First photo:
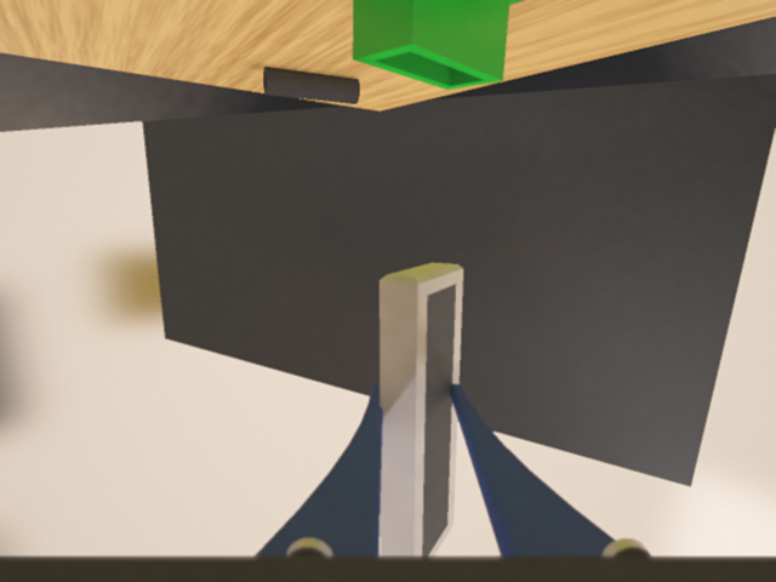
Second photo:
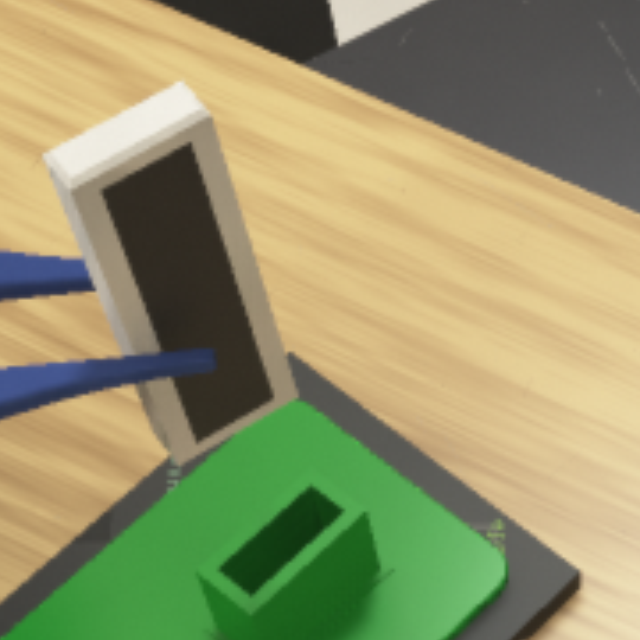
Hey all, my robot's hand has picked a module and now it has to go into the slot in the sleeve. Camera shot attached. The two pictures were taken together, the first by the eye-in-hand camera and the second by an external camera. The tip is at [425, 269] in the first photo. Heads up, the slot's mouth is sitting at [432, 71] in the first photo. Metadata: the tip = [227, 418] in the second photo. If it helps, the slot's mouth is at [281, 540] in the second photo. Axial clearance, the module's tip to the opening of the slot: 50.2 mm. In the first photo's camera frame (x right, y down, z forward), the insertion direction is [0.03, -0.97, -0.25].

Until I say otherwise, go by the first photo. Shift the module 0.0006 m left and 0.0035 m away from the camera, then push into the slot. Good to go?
Not yet. Twist the module 13° counterclockwise, as seen from its rear end. Then make that move, and push it straight in.

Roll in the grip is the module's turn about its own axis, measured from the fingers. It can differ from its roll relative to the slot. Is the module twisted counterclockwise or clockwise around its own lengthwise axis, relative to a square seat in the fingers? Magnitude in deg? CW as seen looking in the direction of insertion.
counterclockwise, 30°

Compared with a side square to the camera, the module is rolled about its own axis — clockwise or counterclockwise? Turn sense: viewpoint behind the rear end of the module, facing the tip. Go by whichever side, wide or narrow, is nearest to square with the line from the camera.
counterclockwise

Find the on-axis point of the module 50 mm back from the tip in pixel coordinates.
[422, 434]

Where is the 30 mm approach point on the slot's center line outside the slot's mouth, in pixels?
[426, 193]

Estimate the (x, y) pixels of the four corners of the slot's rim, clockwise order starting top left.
[373, 60], [410, 51], [484, 80], [450, 86]

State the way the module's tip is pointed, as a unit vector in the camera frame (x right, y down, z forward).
[0.00, -0.98, -0.22]

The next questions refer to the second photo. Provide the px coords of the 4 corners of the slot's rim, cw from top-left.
[216, 569], [311, 484], [345, 511], [251, 596]

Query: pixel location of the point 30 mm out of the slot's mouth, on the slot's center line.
[259, 469]

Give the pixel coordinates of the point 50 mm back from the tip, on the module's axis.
[175, 271]

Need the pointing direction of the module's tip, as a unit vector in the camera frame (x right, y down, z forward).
[0.01, 0.47, 0.88]

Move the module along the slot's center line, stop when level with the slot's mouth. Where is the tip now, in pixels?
[266, 540]

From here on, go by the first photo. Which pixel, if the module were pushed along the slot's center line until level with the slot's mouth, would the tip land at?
[435, 67]
